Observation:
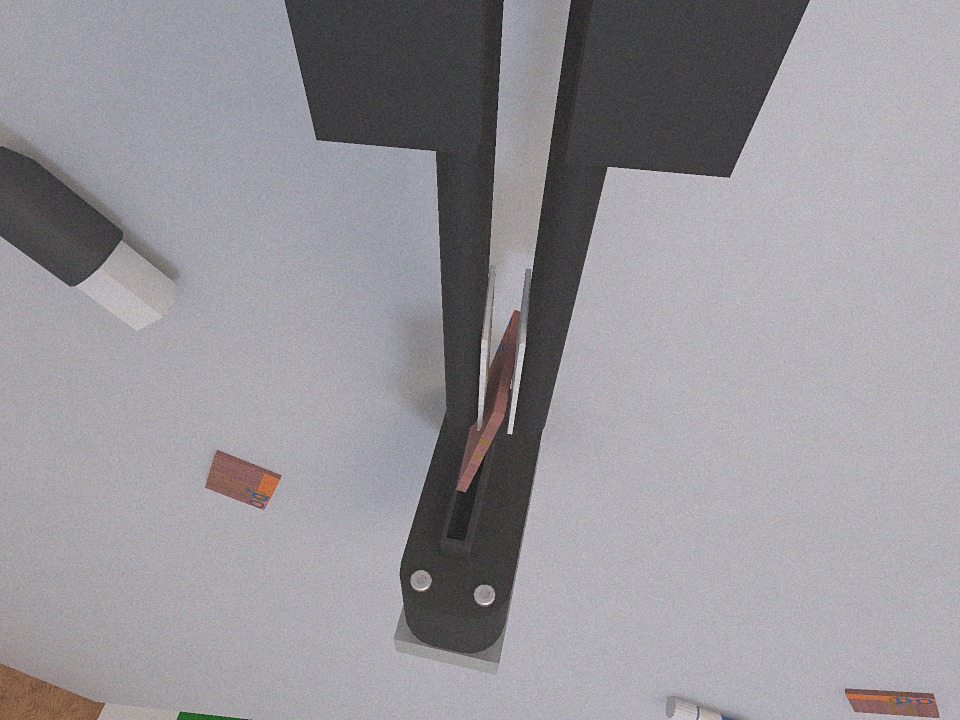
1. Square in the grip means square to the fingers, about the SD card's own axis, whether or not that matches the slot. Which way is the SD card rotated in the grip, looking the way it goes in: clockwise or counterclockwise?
clockwise

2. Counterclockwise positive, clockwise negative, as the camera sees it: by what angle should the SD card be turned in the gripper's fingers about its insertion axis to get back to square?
5.2°

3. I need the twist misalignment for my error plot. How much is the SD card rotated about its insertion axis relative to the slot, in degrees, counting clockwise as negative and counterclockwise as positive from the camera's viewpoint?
1.8°

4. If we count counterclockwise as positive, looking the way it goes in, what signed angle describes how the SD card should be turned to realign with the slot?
-1.8°

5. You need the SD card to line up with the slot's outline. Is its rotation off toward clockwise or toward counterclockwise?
It's off toward counterclockwise.

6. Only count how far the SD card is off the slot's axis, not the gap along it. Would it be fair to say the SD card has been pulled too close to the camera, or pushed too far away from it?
pushed

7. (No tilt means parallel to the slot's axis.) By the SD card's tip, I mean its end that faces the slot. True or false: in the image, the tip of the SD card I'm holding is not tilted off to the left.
False

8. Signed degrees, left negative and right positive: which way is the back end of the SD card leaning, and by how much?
+11.0°

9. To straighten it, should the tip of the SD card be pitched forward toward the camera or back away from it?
The tip should be pitched forward toward the camera.
